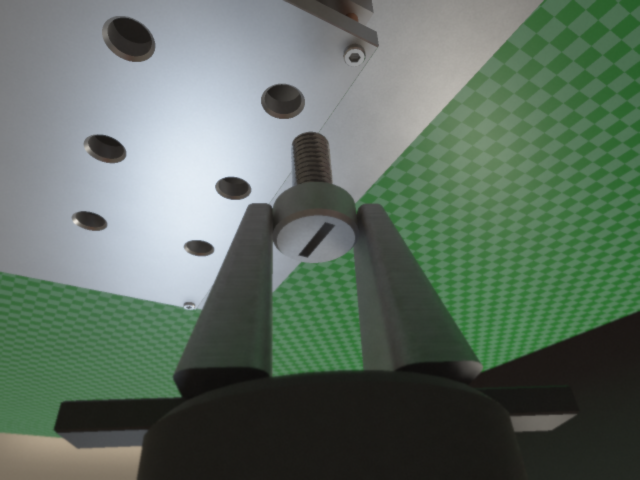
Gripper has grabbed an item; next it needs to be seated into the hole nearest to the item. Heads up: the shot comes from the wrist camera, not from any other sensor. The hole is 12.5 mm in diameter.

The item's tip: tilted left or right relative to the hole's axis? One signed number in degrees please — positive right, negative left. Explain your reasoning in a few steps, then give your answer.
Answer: Tip at (310, 145)
30 mm back along its center line: (314, 220)
If it were straight, that would be at (311, 223)
The difference has a component of 3.4 px right
At about 3.69 px/mm, that's 3.4 / 3.69 = 0.9 mm
Its rear end leans asin(0.9 / 30) = 2° that way, so its tip points left
Final answer: -2
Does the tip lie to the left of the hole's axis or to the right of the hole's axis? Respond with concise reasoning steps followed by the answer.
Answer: Tip at (310, 145), hole at (283, 102)
Gap along the axis ≈ 22.3 mm
Pushed straight in, it lands at (309, 98)
Its miss has a component of 26.4 px right
Scale that way ≈ 2.98 px/mm
Offset = 26.4 / 2.98 = 8.9 mm
Final answer: right
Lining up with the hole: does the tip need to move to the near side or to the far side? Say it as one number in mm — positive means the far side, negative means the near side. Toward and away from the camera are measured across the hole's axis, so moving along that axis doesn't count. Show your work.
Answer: Tip at (310, 145), hole at (283, 102)
Gap along the axis ≈ 22.3 mm
Pushed straight in, it lands at (309, 98)
Its miss has a component of 4.2 px to the near side
Scale that way ≈ 2.41 px/mm
Offset = 4.2 / 2.41 = 1.7 mm
Final answer: 1.7
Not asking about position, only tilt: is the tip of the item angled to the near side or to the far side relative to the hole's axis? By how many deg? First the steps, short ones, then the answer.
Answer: If it were straight, the item would be seen about 44° from end-on
It's seen about 41° from end-on
Its rear end leans 44 - 41 = 3° to the near side, so its tip points to the far side
Final answer: far side, 3°
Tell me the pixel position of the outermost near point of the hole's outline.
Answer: (282, 86)
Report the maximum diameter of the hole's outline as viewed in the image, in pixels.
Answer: 37 px
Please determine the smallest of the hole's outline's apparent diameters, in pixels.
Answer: 30 px
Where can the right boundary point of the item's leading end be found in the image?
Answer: (328, 145)
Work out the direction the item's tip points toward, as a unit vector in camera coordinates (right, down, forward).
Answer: [-0.05, -0.80, 0.60]
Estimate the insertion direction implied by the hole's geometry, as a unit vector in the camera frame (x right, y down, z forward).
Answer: [-0.02, -0.82, 0.57]
